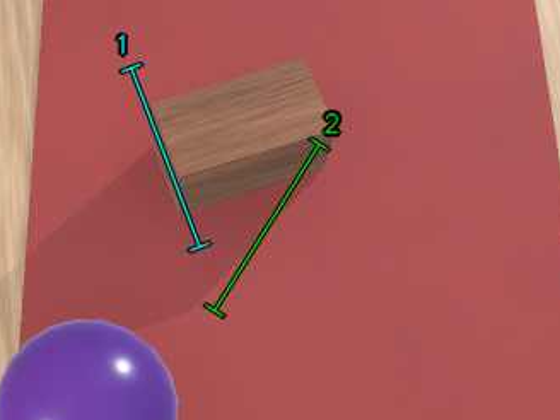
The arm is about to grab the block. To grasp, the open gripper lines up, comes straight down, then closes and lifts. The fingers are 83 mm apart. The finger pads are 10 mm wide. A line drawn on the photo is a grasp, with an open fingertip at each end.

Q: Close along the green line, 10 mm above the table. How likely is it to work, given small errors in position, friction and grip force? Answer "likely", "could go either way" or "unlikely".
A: unlikely
